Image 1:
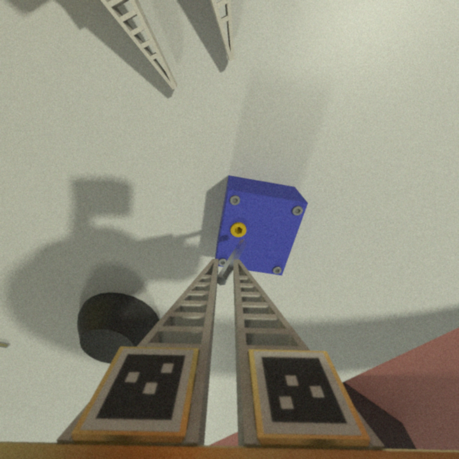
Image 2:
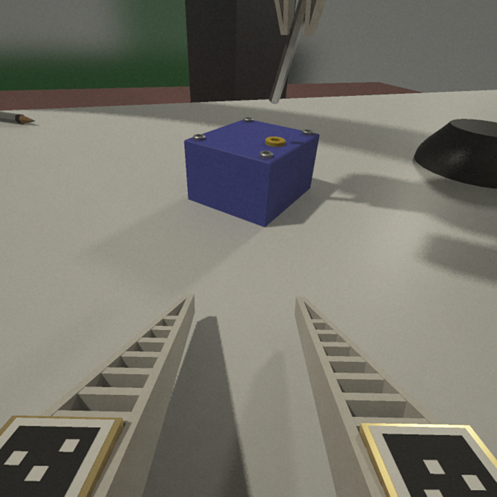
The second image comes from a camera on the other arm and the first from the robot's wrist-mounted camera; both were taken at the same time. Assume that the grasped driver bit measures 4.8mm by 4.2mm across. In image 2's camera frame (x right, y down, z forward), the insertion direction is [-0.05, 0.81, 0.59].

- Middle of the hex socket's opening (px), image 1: (238, 230)
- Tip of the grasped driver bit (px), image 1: (243, 242)
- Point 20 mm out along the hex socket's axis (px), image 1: (239, 247)
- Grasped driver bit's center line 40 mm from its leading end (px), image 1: (221, 279)
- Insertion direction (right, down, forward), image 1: [0.01, -0.46, 0.89]
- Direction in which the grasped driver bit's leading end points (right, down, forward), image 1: [0.29, -0.32, 0.90]
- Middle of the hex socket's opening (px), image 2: (275, 139)
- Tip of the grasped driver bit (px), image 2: (273, 101)
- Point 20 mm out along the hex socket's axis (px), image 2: (279, 96)
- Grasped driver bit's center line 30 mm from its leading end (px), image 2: (296, 30)
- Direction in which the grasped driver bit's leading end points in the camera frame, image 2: [-0.25, 0.63, 0.74]
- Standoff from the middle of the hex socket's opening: 17.7 mm
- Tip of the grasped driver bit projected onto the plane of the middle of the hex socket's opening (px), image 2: (270, 139)
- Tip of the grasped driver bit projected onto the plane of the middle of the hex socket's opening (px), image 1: (241, 228)
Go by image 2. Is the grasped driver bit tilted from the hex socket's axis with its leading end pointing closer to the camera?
No
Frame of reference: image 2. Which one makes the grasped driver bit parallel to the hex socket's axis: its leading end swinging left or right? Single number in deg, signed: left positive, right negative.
-13
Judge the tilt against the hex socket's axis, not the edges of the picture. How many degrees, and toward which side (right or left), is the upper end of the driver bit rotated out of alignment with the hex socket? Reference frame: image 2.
13° to the right
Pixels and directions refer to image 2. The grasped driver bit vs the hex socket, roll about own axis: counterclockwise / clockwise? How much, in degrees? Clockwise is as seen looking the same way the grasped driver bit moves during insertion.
Unclear from this view: probably between 23 degrees clockwise and 13 degrees counterclockwise. I'd look again from closer, or from another side.
